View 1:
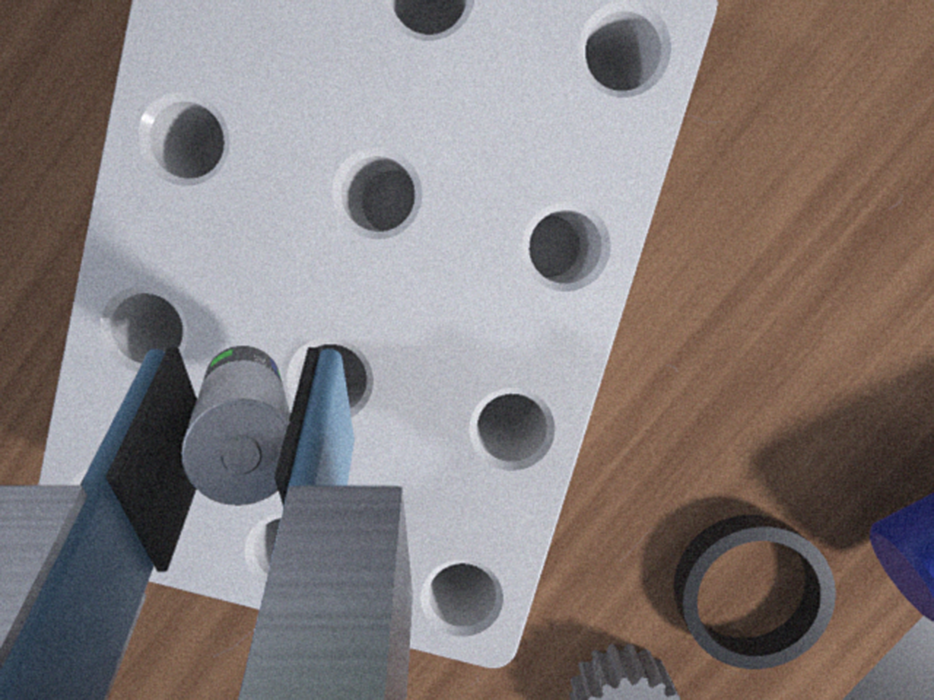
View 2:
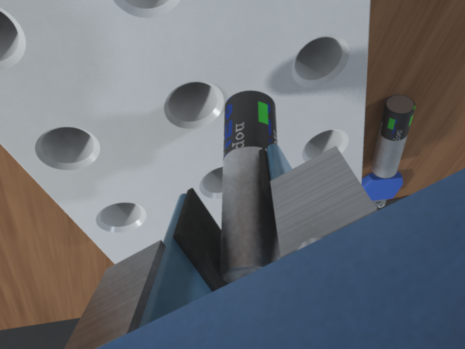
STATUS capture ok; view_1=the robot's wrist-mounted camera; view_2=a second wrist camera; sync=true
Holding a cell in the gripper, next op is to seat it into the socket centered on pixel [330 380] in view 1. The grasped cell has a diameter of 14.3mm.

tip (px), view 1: (243, 381)
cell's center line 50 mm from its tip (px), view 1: (241, 453)
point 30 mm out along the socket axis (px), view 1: (295, 414)
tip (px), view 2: (249, 107)
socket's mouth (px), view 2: (194, 105)
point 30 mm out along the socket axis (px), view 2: (217, 180)
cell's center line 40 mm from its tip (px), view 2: (251, 238)
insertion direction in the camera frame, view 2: [-0.25, -0.74, 0.62]
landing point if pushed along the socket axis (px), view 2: (240, 84)
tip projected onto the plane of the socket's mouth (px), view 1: (258, 371)
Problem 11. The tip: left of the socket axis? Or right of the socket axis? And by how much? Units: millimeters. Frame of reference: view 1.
left, 14.9 mm
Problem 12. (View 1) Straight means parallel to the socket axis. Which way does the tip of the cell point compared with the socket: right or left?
Left
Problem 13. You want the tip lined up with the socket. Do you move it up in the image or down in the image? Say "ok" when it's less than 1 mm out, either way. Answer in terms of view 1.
down
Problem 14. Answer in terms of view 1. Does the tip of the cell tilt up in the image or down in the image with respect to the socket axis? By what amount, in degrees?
0°
